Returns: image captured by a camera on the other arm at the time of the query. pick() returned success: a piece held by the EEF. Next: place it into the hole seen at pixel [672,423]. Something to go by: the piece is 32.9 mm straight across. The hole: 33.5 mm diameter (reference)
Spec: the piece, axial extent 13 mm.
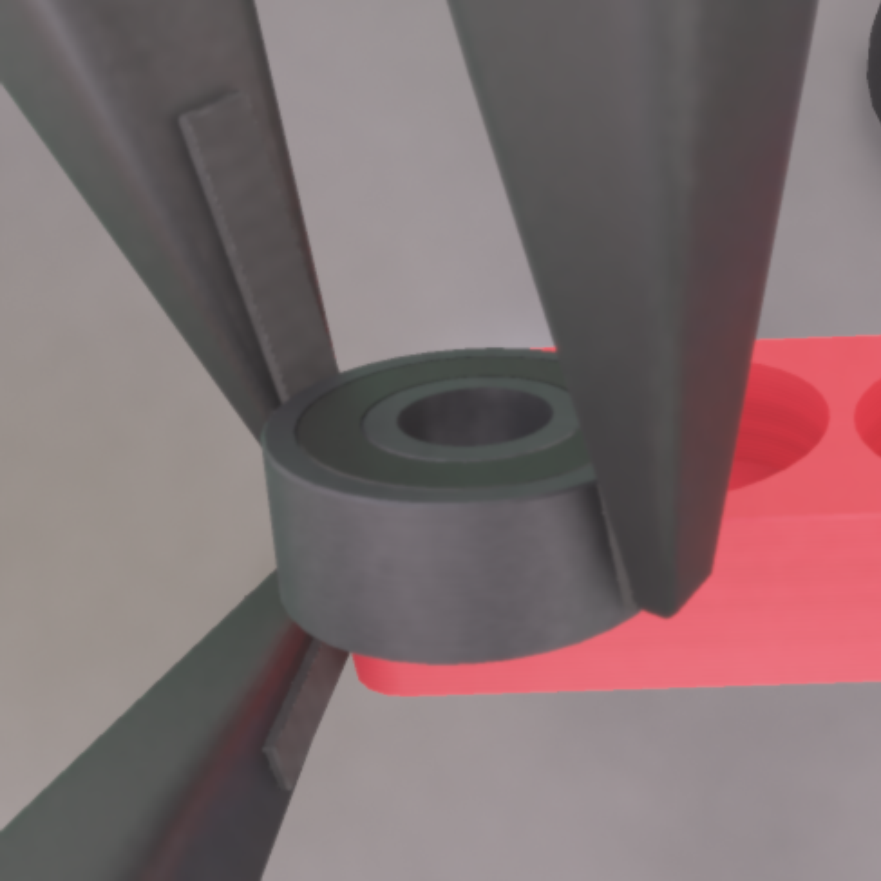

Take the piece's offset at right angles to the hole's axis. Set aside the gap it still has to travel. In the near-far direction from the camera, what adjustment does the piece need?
Move it farther from the camera.

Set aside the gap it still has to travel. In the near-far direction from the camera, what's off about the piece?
It's too near the camera.

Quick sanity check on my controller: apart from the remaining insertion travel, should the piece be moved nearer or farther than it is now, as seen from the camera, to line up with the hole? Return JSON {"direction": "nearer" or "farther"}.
{"direction": "farther"}

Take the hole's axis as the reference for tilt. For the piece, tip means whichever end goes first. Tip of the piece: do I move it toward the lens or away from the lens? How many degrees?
Away from the lens, 2°

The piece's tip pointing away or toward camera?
toward

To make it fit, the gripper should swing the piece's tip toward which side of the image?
Right

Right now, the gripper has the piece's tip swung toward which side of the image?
Left

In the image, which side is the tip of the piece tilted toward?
Left

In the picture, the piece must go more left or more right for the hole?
More right

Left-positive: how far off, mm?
19 mm

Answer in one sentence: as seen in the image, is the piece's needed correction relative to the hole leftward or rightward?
Its needed correction is rightward.
